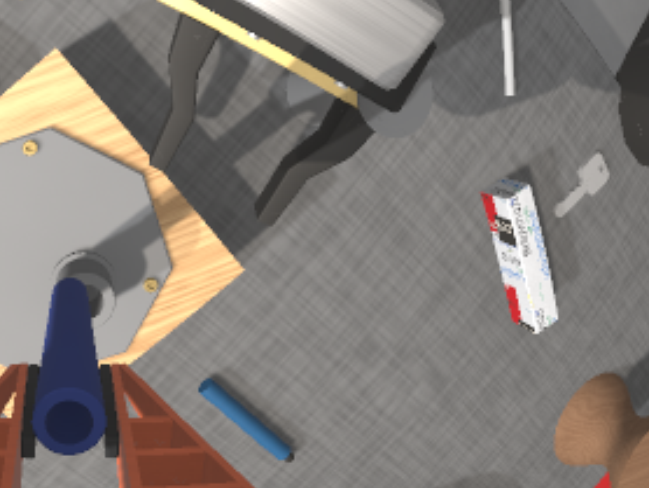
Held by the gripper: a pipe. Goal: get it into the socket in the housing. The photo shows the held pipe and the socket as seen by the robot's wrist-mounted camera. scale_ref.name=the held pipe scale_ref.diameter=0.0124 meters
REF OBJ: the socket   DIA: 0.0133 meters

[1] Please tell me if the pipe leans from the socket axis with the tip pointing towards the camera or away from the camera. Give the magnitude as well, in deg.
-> 8 degrees away

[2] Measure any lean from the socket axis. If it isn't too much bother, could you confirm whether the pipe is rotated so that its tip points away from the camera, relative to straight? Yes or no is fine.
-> Yes

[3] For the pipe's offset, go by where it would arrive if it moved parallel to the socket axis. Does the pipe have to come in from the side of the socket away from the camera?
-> No

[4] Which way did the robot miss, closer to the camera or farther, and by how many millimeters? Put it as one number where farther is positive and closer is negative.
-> -4 mm
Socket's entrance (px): x=85, y=302
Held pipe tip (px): x=69, y=295
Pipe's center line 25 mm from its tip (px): x=69, y=309
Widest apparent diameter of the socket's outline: 38 px
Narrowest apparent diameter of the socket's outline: 36 px

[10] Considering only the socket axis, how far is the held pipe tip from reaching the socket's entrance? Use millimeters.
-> Can't tell exactly from this far: probably 0 to 8 mm. A closer look would settle it.
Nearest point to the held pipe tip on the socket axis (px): x=85, y=303
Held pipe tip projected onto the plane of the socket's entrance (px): x=69, y=293
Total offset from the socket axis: 6 mm
